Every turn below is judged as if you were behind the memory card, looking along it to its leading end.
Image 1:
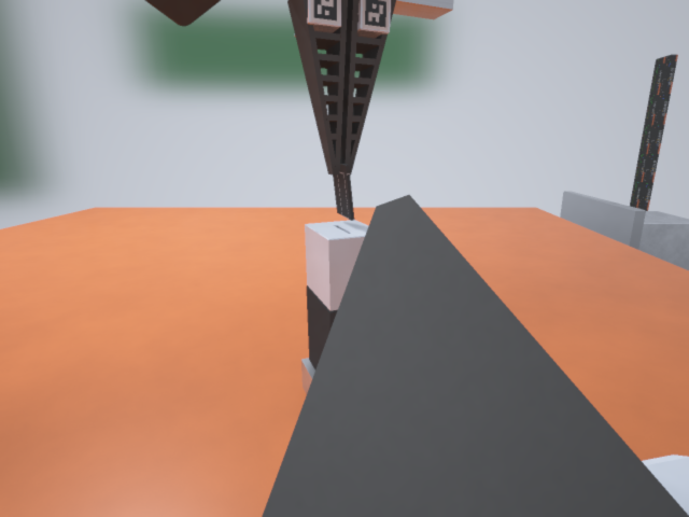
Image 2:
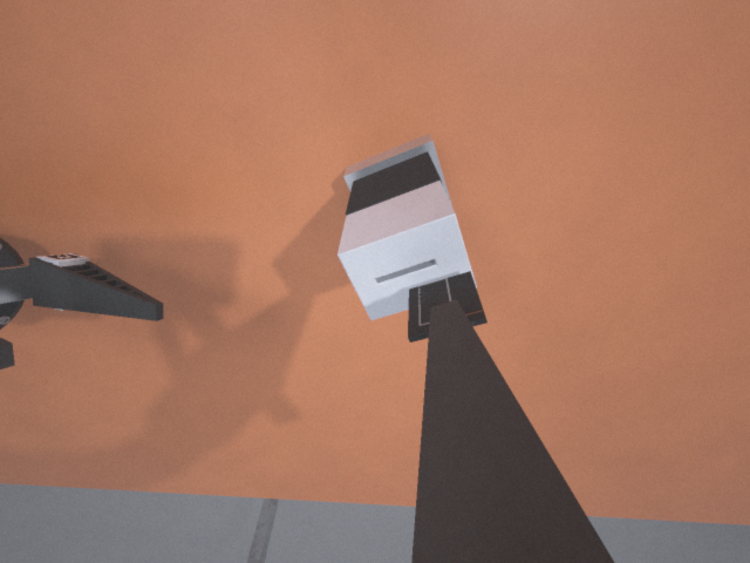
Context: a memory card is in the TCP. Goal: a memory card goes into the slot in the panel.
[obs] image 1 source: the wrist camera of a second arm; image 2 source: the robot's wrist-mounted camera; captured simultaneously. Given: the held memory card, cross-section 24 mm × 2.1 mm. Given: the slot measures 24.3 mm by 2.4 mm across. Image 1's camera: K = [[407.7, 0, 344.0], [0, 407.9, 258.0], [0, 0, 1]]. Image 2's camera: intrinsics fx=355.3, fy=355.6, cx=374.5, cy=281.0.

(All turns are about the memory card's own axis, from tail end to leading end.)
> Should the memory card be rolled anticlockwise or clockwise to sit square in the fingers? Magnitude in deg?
0°
